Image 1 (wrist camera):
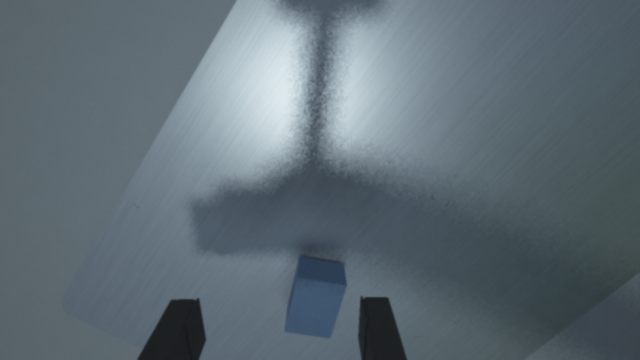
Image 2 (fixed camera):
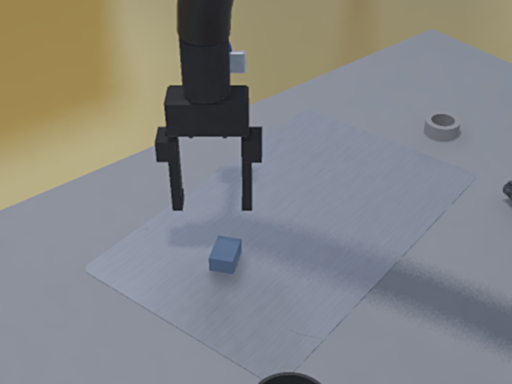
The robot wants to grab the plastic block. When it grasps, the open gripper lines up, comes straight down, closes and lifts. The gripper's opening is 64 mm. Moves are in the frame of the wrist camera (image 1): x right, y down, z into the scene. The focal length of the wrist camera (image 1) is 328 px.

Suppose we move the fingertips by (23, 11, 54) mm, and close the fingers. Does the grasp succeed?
Yes.

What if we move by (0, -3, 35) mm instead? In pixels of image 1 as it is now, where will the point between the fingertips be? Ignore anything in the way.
(289, 283)

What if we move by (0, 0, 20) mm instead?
(286, 300)

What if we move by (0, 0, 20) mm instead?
(286, 300)

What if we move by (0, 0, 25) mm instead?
(287, 296)

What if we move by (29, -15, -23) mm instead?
(357, 303)

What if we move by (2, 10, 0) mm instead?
(286, 343)
